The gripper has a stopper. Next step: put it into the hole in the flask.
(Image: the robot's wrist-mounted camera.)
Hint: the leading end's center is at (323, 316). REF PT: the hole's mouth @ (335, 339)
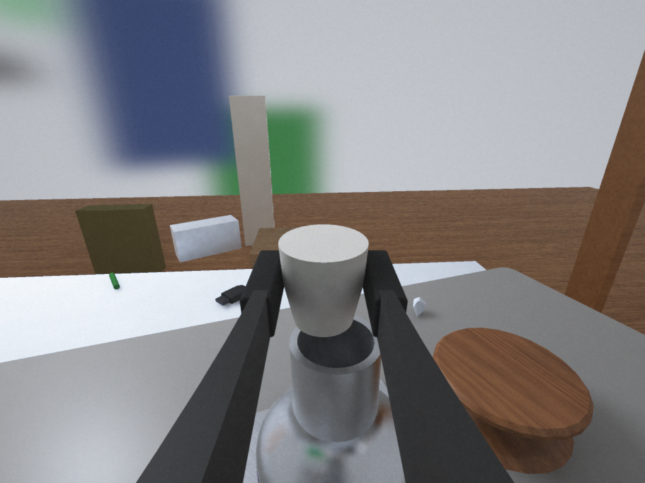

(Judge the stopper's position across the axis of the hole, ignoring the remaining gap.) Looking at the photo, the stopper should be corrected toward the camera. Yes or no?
Yes
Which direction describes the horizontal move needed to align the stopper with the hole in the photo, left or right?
Right
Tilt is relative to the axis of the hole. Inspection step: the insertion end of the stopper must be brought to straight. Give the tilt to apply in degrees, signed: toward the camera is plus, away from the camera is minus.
3°
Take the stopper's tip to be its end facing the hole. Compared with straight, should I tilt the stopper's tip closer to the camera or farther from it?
Closer to the camera.
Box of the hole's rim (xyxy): [297, 316, 374, 367]
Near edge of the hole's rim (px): (336, 367)
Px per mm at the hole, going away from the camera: 1.6
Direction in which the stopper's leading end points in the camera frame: [0.00, 0.91, 0.42]
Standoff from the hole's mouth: 9.4 mm
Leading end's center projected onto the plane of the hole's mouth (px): (323, 335)
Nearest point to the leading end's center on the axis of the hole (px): (335, 320)
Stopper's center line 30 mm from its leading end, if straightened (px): (322, 249)
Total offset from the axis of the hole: 5.6 mm
